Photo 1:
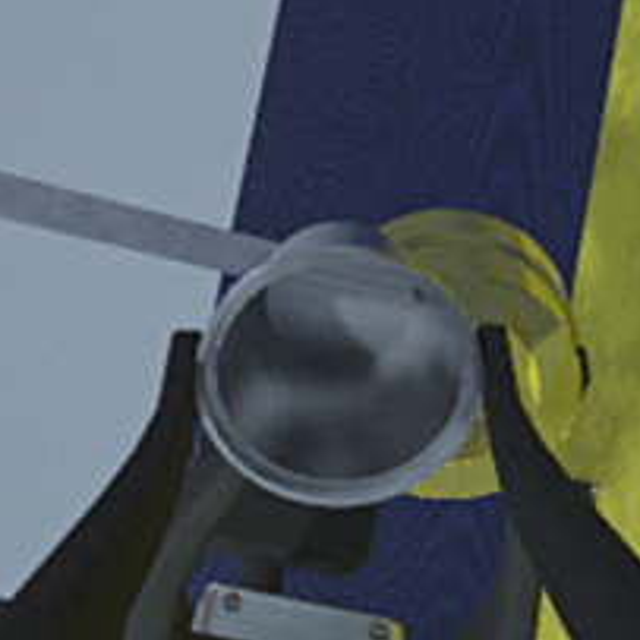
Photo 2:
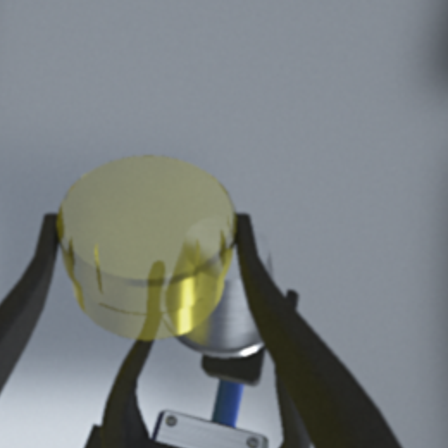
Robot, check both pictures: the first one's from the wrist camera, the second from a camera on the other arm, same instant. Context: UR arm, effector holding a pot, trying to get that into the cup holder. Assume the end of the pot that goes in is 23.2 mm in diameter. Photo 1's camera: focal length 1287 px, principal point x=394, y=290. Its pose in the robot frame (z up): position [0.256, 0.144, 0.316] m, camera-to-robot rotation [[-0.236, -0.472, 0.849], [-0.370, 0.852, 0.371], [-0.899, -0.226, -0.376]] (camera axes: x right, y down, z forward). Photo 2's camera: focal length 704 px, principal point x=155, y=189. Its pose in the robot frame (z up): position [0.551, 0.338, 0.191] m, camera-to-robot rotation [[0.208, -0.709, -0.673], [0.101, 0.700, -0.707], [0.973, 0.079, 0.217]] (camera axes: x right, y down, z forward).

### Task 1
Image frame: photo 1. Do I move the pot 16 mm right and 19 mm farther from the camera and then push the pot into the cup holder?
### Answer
Yes. It's already straight, so go ahead.
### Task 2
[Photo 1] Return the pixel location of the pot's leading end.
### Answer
x=340, y=296
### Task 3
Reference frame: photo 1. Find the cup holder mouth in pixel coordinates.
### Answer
x=454, y=392
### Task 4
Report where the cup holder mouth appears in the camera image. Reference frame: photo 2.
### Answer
x=148, y=276
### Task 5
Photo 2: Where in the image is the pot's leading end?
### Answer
x=226, y=246
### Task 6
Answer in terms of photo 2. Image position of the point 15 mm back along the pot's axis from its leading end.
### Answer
x=223, y=280
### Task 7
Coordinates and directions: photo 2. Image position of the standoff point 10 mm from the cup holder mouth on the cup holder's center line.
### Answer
x=148, y=299
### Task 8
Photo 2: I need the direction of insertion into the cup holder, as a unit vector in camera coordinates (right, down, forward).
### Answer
[-0.01, -0.71, -0.70]
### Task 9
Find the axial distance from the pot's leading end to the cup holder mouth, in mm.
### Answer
2
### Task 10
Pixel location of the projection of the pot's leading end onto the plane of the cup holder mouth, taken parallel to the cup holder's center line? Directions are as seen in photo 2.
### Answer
x=226, y=240
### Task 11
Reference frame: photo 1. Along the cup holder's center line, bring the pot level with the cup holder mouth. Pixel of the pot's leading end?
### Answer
x=340, y=290
